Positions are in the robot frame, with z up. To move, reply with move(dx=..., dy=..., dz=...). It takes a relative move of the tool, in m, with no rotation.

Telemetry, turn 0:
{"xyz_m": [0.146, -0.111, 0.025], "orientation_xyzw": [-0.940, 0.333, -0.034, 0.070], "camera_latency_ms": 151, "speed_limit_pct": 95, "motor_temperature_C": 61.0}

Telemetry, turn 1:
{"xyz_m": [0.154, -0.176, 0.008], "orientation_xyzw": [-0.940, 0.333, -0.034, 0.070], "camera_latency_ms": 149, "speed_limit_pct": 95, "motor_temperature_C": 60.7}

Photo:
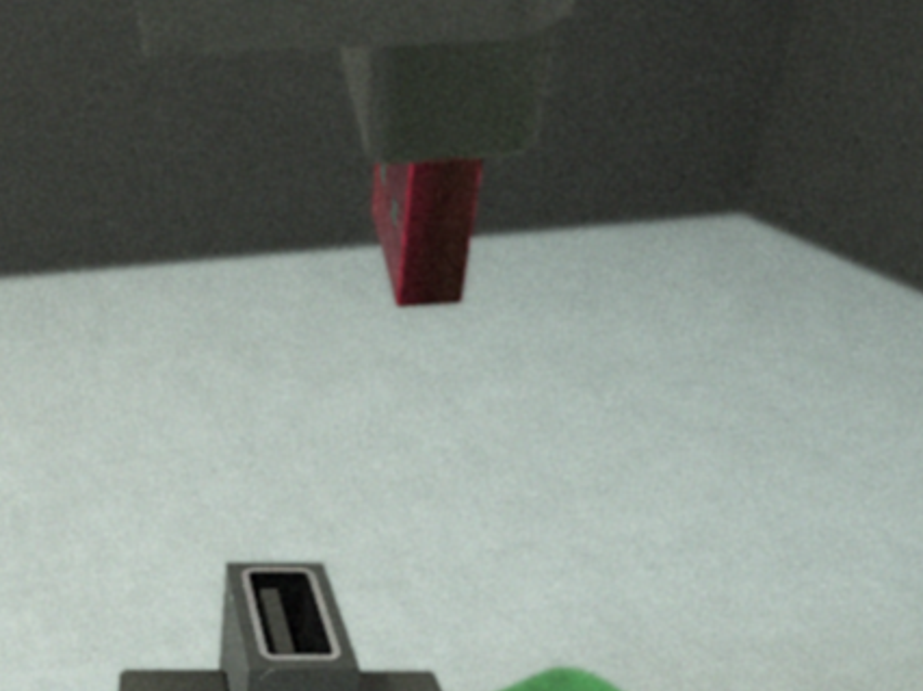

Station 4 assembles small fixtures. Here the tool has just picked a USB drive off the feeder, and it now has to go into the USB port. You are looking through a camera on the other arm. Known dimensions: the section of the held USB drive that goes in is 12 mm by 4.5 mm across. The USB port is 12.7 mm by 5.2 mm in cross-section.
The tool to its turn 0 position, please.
move(dx=-0.008, dy=0.065, dz=0.017)
